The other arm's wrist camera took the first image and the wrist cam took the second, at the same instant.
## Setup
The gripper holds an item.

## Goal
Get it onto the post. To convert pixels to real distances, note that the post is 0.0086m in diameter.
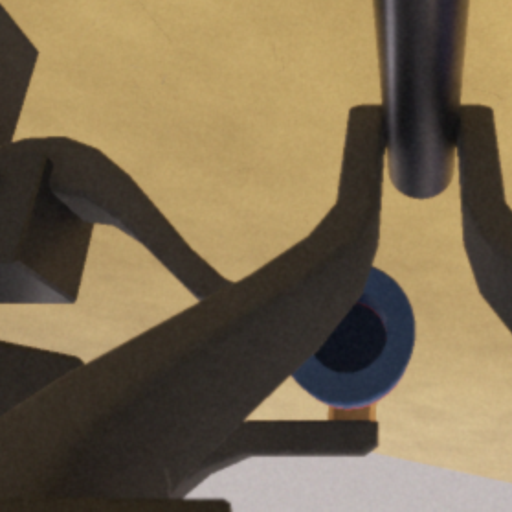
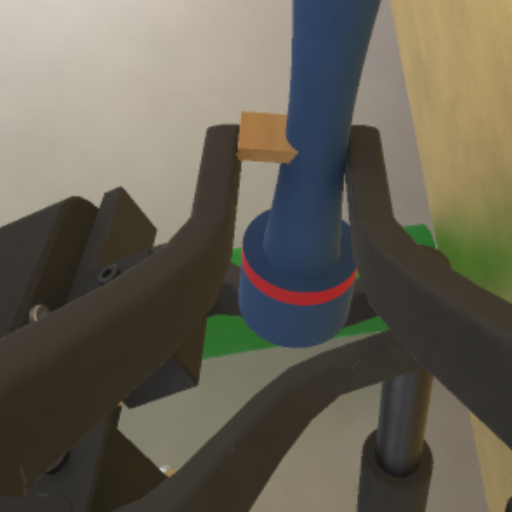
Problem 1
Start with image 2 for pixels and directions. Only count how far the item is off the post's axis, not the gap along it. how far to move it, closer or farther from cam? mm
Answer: farther, 11.1 mm
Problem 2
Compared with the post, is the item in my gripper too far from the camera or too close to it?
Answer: It's too close to the camera.
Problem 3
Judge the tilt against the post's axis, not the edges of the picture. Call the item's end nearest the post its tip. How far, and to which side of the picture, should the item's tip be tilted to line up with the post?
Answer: 5° to the right
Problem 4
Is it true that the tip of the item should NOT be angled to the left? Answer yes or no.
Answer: yes
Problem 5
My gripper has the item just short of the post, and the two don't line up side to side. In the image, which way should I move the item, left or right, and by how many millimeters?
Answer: Right, 18.6 mm
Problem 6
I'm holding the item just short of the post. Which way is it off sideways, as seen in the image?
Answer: Left.
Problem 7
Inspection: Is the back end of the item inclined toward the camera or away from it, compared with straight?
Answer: The back end is inclined 2° toward the camera.
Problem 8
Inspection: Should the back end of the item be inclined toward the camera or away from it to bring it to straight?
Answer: The back end should be inclined 2° away from the camera.
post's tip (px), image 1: [421, 167]
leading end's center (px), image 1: [348, 330]
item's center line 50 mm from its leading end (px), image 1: [357, 368]
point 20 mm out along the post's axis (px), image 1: [421, 221]
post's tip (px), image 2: [423, 264]
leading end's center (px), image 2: [293, 301]
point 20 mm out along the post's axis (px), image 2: [436, 160]
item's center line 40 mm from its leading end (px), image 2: [326, 67]
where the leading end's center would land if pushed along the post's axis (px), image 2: [293, 307]
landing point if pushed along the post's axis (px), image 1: [347, 328]
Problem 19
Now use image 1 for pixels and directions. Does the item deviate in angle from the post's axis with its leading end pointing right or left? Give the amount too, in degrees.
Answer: right, 2 degrees
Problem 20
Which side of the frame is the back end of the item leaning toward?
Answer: Left
